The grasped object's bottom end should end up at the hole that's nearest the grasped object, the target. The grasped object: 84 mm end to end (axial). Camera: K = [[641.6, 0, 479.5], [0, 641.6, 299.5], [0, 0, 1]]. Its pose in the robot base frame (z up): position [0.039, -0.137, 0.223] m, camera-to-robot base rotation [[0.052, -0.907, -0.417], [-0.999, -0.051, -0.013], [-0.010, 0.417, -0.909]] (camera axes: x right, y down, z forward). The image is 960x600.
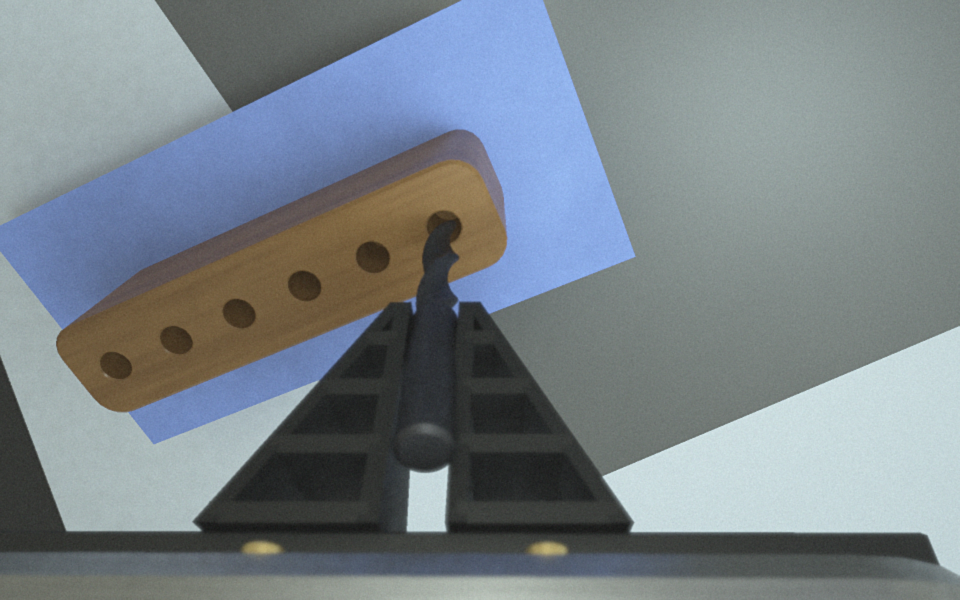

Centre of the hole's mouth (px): (443, 227)
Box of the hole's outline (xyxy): [426, 211, 461, 244]
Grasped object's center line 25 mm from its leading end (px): (439, 273)
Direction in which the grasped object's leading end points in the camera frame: [-0.02, -0.45, 0.89]
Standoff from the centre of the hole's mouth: 3.3 mm
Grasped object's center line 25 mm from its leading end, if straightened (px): (435, 269)
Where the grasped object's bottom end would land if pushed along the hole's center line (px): (443, 228)

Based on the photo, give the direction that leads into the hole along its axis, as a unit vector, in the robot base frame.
[0.00, 0.00, -1.00]

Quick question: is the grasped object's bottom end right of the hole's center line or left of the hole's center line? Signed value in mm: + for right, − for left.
0.0

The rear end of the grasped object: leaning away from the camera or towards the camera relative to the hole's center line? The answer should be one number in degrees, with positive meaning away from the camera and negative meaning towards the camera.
+2

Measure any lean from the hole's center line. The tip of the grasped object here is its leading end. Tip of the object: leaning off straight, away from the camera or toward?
Toward

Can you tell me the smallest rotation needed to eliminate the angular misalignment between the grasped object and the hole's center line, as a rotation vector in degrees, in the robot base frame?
[-2, 2, 0]

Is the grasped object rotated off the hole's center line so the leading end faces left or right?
Left
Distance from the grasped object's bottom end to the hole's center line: 0.0 mm
